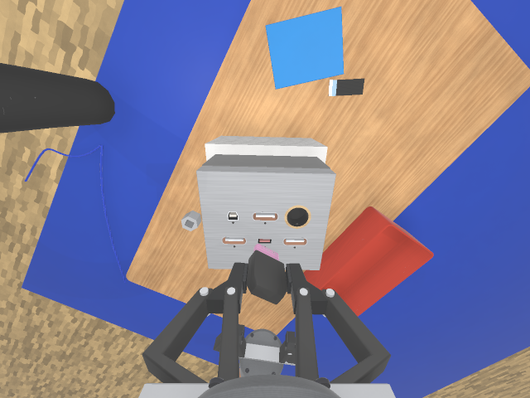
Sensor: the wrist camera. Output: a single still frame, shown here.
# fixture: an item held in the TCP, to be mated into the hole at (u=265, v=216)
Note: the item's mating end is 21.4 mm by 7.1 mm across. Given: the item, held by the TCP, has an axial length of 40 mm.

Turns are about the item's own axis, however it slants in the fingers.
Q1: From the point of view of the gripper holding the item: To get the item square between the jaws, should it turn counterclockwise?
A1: Yes
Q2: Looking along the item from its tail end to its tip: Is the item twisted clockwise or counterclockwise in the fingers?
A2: Clockwise
